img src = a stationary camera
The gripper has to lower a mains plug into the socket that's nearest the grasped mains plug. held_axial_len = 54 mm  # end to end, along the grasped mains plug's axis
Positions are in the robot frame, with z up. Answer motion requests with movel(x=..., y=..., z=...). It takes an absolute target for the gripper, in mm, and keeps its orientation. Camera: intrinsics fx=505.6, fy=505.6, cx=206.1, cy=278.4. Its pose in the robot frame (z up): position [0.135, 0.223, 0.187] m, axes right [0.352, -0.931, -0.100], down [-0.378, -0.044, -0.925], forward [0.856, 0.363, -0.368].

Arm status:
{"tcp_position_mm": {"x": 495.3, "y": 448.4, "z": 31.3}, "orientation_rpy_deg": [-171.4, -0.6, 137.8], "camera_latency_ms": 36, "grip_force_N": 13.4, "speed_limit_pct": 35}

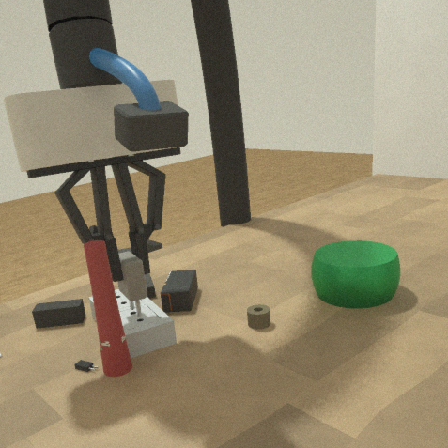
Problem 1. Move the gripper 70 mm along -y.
movel(x=495.3, y=378.4, z=31.3)
